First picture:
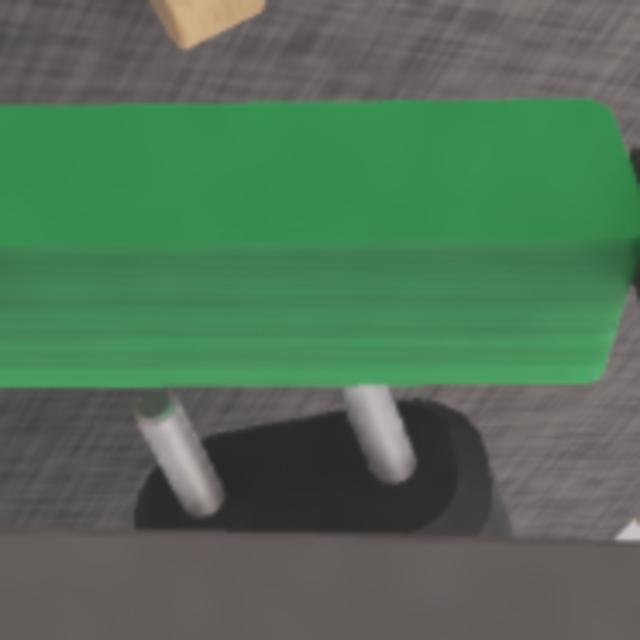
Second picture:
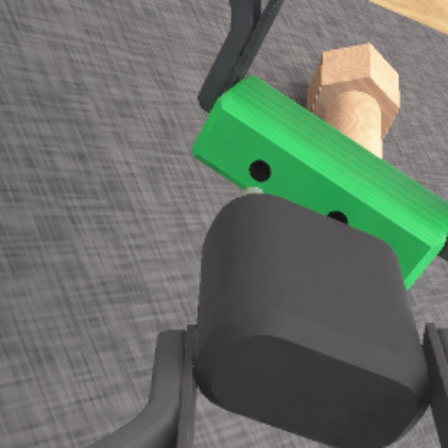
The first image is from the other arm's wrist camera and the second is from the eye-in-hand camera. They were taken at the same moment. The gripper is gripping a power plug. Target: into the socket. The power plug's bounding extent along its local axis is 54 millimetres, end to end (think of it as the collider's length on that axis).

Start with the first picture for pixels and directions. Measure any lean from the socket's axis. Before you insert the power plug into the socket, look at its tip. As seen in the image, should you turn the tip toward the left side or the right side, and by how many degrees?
The right side, 20 degrees
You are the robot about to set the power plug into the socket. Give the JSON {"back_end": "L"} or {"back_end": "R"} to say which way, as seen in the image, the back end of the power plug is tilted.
{"back_end": "R"}
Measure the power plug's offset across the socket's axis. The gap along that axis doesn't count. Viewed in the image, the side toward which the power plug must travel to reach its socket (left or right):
Left
